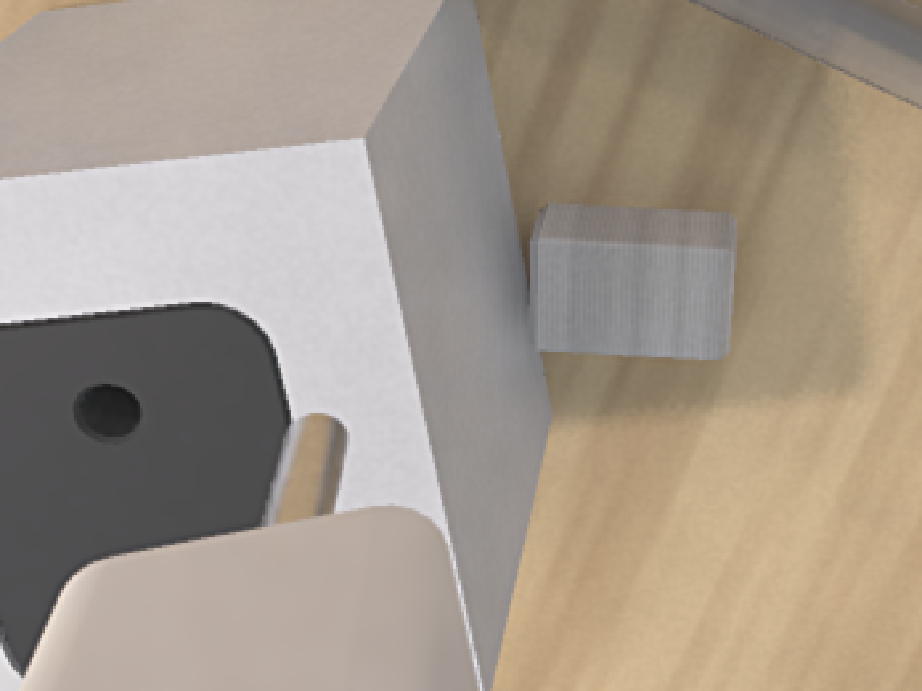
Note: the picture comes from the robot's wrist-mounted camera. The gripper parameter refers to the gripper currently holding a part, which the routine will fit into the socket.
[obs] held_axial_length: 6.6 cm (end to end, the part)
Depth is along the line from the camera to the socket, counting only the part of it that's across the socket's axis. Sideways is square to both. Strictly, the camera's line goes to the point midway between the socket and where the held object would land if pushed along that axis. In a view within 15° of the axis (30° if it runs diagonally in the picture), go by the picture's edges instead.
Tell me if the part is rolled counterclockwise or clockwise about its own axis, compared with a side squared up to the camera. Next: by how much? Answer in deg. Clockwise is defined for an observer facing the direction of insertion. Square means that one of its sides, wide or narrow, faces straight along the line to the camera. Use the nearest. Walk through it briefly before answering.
Across its tip, its midline runs from [315, 555] to [374, 543]
Square to the camera, that would run from [315, 546] to [374, 552]
So it's rolled about 20° counterclockwise
Answer: 20° counterclockwise
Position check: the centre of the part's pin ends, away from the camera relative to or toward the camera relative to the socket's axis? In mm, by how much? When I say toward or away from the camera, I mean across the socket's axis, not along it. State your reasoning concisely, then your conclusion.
Tip at [344, 549], socket at [135, 507]
Gap along the axis ≈ 20.3 mm
Pushed straight in, it lands at [408, 383]
Its miss has a component of 220.5 px toward the camera
Scale that way ≈ 9.95 px/mm
Offset = 220.5 / 9.95 = 22.2 mm
Answer: 22.2 mm toward
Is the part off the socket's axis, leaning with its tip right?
No
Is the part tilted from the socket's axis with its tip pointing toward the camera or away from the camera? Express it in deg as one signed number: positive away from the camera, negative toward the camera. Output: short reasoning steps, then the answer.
Tip at [344, 549]
10 mm back along its center line: [326, 650]
If it were straight, that would be at [304, 654]
The difference has a component of 10.8 px toward the camera
At about 12.58 px/mm, that's 10.8 / 12.58 = 0.9 mm
Its rear end leans asin(0.9 / 10) = 5° that way, so its tip points away from the camera
Answer: 5
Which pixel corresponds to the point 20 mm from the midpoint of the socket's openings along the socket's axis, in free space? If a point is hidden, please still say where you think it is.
[29, 686]
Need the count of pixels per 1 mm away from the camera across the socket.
9.6
